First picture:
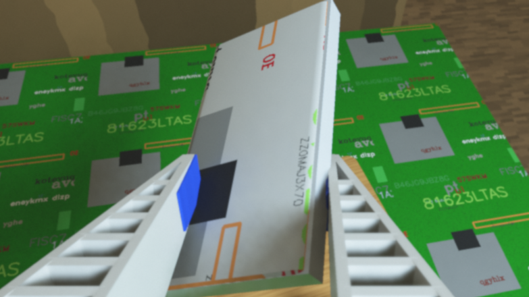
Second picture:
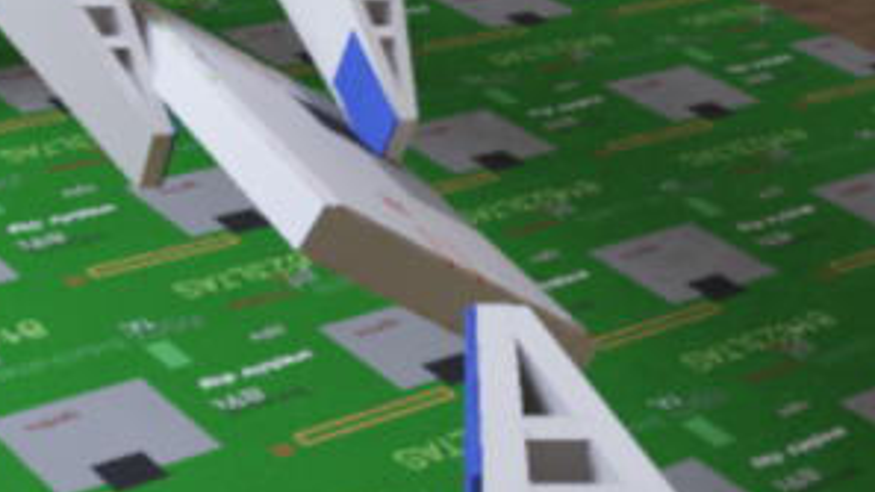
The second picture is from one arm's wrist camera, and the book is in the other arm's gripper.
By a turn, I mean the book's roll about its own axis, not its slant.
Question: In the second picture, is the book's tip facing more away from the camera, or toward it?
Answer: toward
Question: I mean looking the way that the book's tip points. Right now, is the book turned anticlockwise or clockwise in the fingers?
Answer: anticlockwise
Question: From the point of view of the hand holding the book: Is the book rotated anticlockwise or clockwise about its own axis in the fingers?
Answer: anticlockwise
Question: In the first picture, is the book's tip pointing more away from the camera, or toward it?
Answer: away
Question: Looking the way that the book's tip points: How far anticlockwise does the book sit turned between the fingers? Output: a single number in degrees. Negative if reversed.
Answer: 28.4
